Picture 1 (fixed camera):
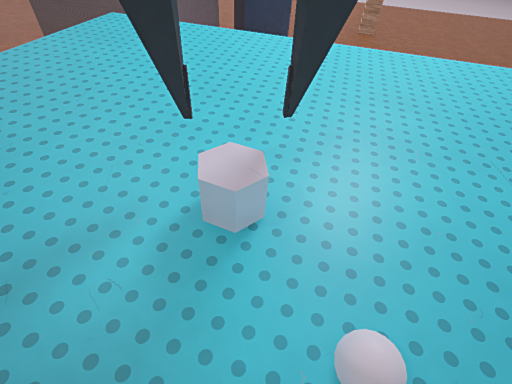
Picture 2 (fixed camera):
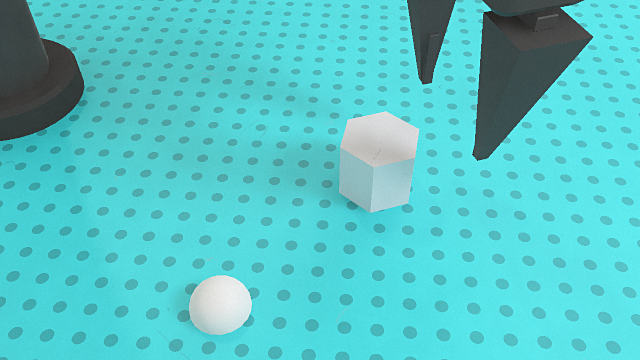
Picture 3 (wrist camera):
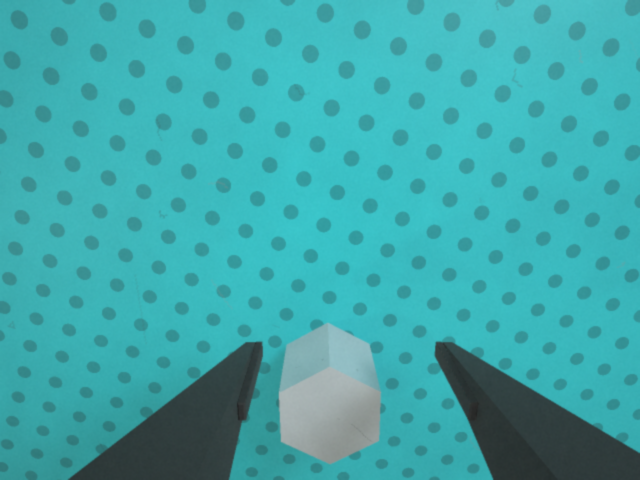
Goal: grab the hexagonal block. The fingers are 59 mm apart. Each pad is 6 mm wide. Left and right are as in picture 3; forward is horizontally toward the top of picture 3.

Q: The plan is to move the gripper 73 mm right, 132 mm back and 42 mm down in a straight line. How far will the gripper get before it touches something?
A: About 37 mm
